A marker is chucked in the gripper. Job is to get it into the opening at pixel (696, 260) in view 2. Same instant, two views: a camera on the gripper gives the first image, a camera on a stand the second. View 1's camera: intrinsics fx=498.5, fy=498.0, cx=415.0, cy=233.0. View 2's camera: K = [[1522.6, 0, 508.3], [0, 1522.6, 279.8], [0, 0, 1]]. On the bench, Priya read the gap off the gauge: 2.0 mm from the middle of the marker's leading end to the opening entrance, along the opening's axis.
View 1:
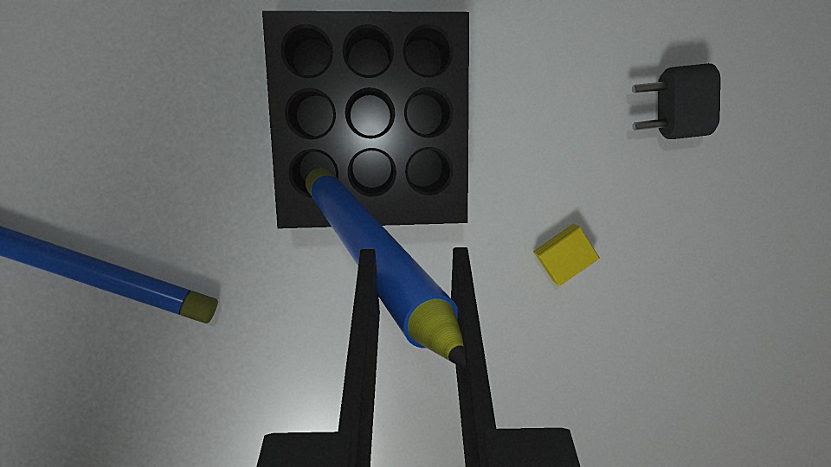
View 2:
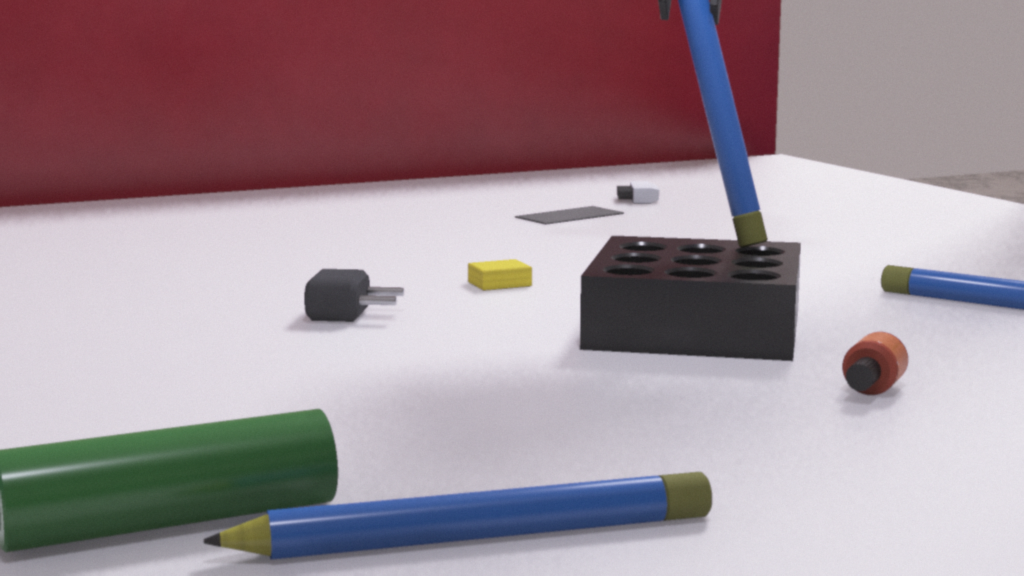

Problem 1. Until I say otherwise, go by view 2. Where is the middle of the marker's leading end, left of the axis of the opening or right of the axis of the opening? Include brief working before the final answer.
Bottom at [753, 244], opening at [696, 260]
Gap along the axis ≈ 2.0 mm
Pushed straight in, it lands at [753, 249]
Its miss has a component of 57.1 px right
Scale that way ≈ 2.22 px/mm
Offset = 57.1 / 2.22 = 25.7 mm
=> Right
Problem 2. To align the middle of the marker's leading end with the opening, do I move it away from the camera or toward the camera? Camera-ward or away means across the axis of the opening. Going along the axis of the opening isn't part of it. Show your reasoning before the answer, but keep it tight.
Bottom at [753, 244], opening at [696, 260]
Gap along the axis ≈ 2.0 mm
Pushed straight in, it lands at [753, 249]
Its miss has a component of 12.5 px away from the camera
Scale that way ≈ 0.43 px/mm
Offset = 12.5 / 0.43 = 29.1 mm
=> Toward
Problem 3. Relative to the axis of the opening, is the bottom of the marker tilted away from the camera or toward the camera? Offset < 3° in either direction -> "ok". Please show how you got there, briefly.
If it were straight, the marker would be seen about 79° from end-on
It's seen about 89° from end-on
Its top leans 89 - 79 = 10° away from the camera, so its bottom points toward the camera
=> Toward
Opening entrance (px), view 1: [370, 113]
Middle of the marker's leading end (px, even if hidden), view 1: [320, 182]
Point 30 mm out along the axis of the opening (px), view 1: [370, 110]
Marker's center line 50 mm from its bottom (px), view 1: [346, 214]
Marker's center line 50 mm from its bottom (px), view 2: [727, 140]
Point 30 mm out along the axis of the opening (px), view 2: [698, 193]
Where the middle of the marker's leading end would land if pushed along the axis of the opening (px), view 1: [320, 181]
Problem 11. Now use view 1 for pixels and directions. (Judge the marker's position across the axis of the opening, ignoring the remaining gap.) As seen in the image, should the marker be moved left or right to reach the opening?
Right
